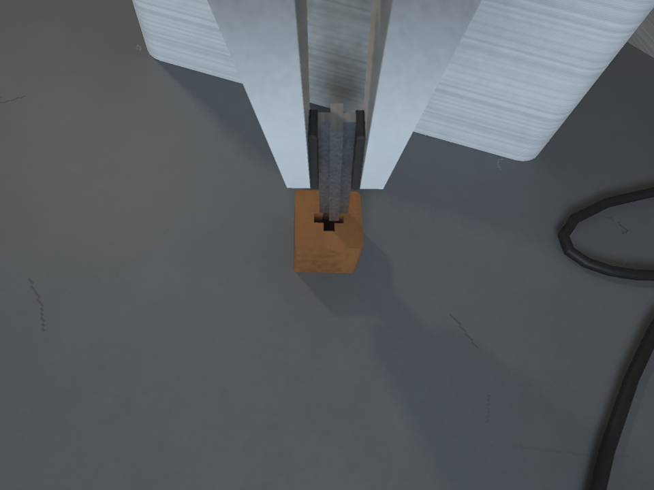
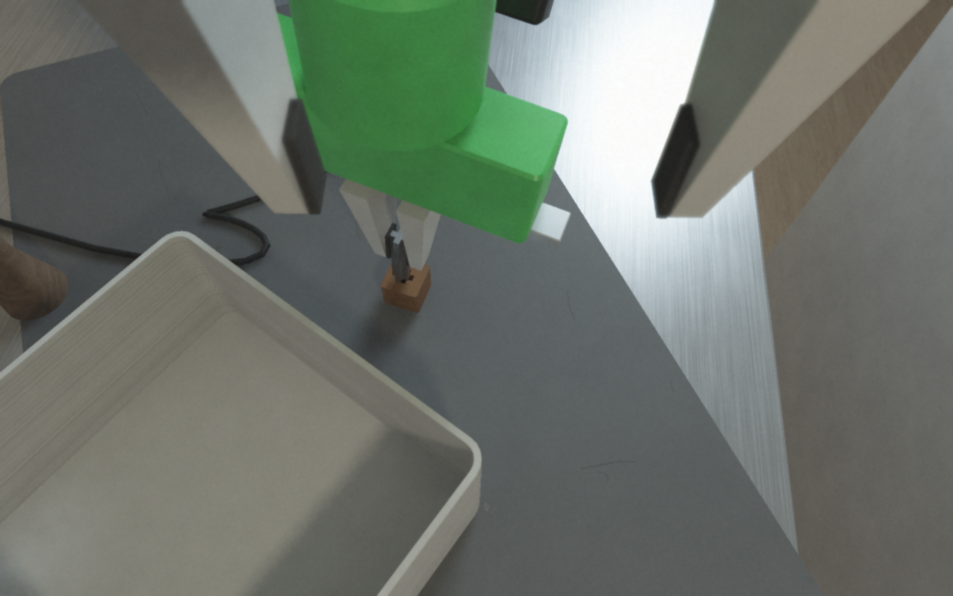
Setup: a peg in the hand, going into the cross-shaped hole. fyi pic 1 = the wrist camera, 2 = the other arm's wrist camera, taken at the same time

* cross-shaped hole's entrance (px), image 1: [328, 218]
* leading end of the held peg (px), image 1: [333, 208]
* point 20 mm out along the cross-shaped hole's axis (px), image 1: [336, 175]
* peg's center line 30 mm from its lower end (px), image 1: [336, 134]
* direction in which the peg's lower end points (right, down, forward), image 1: [0.00, 0.48, 0.88]
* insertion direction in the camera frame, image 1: [-0.09, 0.47, 0.88]
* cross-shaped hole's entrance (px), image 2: [405, 276]
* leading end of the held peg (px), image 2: [401, 275]
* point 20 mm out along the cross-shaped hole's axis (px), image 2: [401, 253]
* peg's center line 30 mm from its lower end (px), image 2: [399, 242]
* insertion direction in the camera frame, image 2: [-0.01, 0.49, 0.87]
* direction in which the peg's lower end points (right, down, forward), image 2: [-0.09, 0.46, 0.88]
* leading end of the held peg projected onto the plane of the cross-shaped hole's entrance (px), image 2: [401, 278]
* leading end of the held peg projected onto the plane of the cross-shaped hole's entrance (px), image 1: [333, 213]
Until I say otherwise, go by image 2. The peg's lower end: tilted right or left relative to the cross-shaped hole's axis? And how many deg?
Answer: left, 4°
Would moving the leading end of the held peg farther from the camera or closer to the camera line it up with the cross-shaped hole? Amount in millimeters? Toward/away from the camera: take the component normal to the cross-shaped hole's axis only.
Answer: farther, 1 mm
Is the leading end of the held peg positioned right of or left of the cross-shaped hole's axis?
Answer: left
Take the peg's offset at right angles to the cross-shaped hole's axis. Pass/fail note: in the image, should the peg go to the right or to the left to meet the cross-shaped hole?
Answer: To the right
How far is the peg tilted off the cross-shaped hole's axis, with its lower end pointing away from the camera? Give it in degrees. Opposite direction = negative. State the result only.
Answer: 3
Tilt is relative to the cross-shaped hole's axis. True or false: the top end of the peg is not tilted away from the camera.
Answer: True
